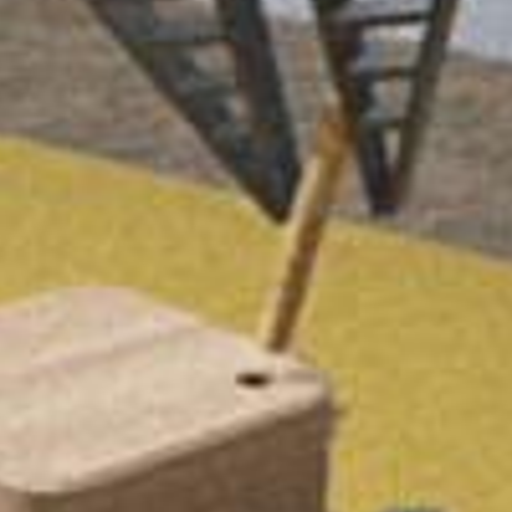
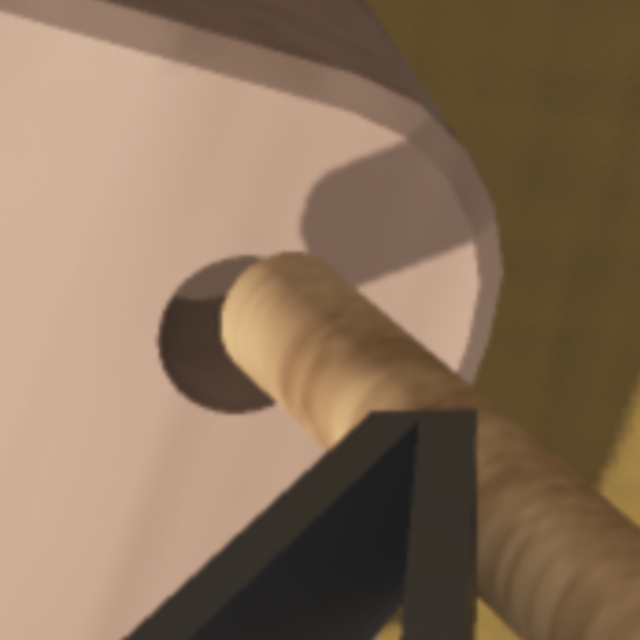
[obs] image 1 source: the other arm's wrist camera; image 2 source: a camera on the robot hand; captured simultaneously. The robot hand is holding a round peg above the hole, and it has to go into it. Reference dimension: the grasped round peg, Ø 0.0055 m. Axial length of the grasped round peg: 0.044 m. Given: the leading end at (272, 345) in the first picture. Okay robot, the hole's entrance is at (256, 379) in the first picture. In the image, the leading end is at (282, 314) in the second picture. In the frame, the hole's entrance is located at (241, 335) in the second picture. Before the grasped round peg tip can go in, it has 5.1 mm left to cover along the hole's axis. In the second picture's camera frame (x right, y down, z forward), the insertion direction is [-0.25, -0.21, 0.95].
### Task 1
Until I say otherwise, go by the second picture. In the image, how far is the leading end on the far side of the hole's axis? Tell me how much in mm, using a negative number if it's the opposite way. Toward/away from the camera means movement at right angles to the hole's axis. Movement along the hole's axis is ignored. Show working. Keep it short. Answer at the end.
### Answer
The second picture: leading end at (282, 314), hole at (241, 335)
The first picture: leading end at (272, 345), hole at (256, 379)
Let g be the gap along the axis, d the offset away from the second picture's camera, and s the offset to the right in the second picture
s ≈ 1.9 mm
In the second picture it looks -0.2 mm out along the axis: 0.39 g + 0.92 d - 0.02 s = -0.2
In the first picture it looks 5.5 mm out along the axis: 0.92 g - 0.38 d - 0.05 s = 5.5
Solving: g = 5.1 mm, d = -2.3 mm
Answer: -2.3
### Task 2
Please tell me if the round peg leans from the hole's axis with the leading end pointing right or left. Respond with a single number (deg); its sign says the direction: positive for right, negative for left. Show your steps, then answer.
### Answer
Leading end at (282, 314)
20 mm back along its center line: (496, 507)
If it were straight, that would be at (364, 515)
The difference has a component of 127.5 px right
At about 28.13 px/mm, that's 127.5 / 28.13 = 4.5 mm
Its tail end leans asin(4.5 / 20) = 13° that way, so its leading end points left
Answer: -13
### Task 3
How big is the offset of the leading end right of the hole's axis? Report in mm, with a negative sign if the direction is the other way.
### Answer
1.9
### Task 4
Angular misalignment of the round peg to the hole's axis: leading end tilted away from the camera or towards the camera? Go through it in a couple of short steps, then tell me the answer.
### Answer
Leading end at (282, 314)
20 mm back along its center line: (496, 507)
If it were straight, that would be at (364, 515)
The difference has a component of 51.5 px away from the camera
At about 25.27 px/mm, that's 51.5 / 25.27 = 2.0 mm
Its tail end leans asin(2.0 / 20) = 6° that way, so its leading end points towards the camera
Answer: towards
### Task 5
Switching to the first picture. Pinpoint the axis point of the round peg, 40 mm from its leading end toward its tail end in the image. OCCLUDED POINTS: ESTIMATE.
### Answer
(337, 123)
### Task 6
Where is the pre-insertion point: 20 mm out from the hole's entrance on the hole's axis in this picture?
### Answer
(261, 261)
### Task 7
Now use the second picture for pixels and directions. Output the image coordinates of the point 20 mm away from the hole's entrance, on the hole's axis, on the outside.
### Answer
(312, 531)
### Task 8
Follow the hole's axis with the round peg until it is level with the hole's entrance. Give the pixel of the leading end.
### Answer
(265, 272)
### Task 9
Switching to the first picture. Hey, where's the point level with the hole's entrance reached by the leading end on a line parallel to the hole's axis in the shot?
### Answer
(271, 374)
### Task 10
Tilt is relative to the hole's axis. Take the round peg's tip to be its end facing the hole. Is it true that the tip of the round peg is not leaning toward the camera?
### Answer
Yes
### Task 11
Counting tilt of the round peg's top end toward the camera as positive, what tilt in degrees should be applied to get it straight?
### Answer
-8°
